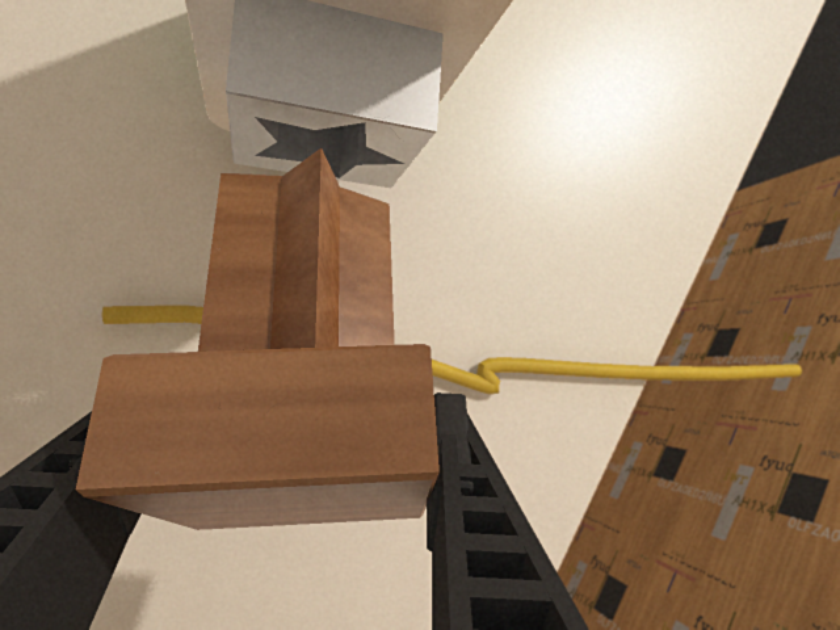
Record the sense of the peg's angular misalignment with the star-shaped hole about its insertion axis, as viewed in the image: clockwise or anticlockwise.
anticlockwise
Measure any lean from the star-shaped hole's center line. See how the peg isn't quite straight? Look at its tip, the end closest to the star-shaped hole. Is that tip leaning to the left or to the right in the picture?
Left
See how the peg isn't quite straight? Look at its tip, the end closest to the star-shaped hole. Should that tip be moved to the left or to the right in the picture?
Right
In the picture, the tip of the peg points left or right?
left
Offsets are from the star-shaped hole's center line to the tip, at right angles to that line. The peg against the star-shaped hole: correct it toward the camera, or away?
away
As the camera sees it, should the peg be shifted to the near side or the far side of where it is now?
the far side
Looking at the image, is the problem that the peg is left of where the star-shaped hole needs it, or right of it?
It's left of it.
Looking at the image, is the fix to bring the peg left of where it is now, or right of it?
The fix is to bring it right.
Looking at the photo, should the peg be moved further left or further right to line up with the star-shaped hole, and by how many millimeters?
Further right, 4.0 mm
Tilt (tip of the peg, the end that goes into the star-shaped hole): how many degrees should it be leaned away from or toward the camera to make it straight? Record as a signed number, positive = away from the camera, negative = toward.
-21.5°
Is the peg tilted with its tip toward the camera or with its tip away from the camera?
It's tilted 21.5° with its tip away from the camera.
